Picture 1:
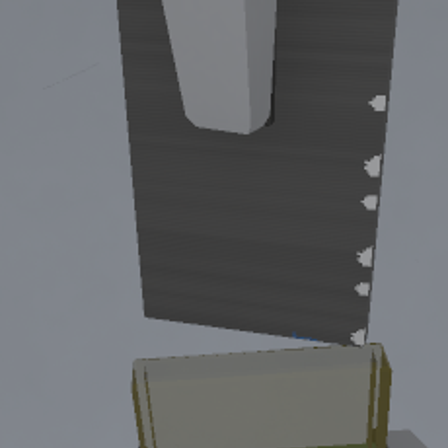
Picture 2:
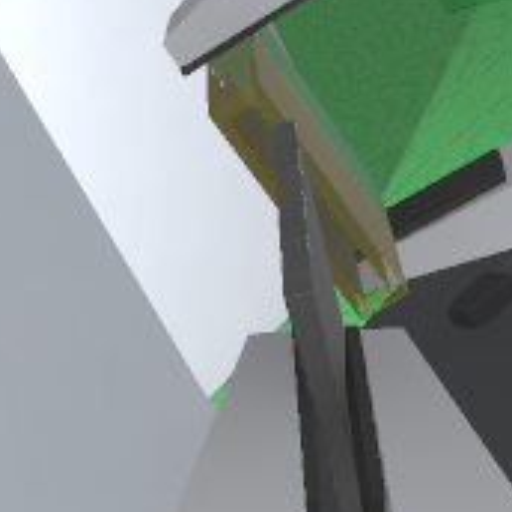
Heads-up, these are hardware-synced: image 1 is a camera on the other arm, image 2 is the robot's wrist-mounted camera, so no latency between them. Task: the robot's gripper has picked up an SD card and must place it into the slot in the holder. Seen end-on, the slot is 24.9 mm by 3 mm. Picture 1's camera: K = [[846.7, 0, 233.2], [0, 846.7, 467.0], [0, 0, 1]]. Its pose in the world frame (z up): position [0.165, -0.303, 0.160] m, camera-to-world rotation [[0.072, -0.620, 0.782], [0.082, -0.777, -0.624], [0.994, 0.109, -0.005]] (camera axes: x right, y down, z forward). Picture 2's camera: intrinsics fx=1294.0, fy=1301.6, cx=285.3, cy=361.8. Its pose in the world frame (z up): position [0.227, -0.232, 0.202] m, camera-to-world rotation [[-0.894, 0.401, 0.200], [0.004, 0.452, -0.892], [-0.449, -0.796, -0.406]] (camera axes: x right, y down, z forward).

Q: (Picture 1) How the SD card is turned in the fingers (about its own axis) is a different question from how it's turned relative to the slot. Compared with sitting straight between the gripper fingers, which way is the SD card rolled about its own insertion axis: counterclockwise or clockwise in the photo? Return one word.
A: counterclockwise
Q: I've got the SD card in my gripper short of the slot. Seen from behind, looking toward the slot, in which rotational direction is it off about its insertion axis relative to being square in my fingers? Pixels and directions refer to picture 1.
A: Counter-clockwise
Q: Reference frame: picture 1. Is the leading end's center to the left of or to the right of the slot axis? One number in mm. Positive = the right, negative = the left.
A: -0.6
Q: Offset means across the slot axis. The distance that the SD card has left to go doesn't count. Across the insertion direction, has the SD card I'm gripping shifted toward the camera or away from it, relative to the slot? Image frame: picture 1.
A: It has shifted away from the camera.
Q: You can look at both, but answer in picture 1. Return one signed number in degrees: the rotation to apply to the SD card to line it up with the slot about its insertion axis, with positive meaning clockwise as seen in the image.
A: -20
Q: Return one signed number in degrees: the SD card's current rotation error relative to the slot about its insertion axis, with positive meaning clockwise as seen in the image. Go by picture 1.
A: 20
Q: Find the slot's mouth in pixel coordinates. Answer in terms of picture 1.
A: (259, 362)
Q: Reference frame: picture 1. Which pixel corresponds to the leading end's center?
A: (253, 328)
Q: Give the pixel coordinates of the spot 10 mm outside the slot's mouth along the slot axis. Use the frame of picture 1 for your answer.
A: (256, 276)
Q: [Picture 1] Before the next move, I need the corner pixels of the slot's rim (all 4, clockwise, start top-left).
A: (145, 363), (372, 347), (377, 361), (144, 377)
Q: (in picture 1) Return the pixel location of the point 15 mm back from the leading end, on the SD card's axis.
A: (252, 187)
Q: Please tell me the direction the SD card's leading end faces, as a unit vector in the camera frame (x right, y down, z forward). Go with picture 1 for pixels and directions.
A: [0.01, 0.79, 0.61]
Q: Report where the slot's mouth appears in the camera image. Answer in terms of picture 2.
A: (313, 210)
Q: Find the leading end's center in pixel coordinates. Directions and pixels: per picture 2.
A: (311, 237)
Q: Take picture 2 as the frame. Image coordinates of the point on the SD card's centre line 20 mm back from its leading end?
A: (324, 346)
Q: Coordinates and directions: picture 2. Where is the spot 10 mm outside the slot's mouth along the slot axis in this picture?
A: (322, 260)
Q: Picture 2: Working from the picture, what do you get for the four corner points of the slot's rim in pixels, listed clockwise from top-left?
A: (228, 120), (254, 103), (391, 292), (366, 306)
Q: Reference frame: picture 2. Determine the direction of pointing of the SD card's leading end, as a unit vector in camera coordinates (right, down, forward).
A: [-0.03, -0.53, 0.84]
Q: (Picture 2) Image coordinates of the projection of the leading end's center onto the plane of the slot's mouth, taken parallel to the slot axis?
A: (308, 219)
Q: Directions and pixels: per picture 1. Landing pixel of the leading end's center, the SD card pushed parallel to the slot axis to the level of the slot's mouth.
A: (254, 358)
